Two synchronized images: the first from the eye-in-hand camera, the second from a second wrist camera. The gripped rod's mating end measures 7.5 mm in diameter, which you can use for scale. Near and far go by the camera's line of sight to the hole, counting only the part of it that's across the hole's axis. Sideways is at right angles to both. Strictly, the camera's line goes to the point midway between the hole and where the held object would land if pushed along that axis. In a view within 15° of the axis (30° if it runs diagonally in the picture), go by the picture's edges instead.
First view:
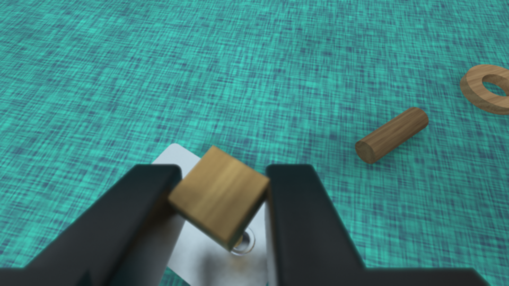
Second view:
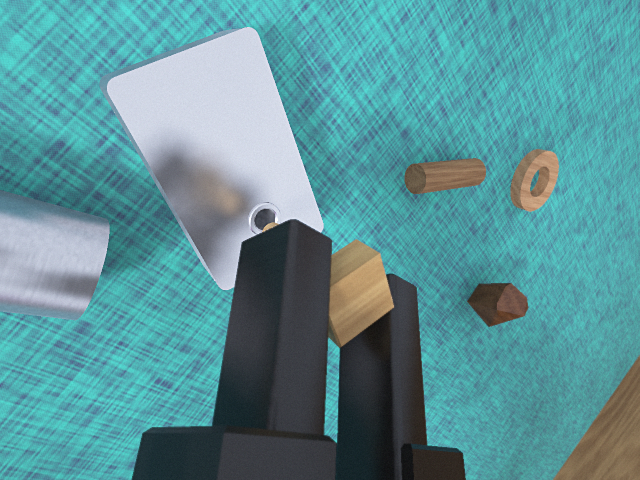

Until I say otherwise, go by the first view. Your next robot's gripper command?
Move the gripped rod 2.4 mm right and 1.9 mm up in the image. Then guide it straight in.
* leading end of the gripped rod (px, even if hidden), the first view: (233, 238)
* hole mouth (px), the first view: (240, 239)
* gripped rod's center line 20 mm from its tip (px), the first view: (228, 223)
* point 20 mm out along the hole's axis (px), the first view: (238, 226)
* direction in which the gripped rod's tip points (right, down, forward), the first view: [0.00, 0.53, 0.85]
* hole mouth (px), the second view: (265, 220)
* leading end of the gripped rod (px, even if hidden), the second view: (271, 232)
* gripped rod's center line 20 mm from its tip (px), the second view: (300, 255)
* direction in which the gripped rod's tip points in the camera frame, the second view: [-0.54, -0.34, 0.77]
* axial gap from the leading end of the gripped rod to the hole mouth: 10.9 mm
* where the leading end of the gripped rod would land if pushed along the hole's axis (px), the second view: (258, 221)
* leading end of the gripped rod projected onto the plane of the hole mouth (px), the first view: (234, 244)
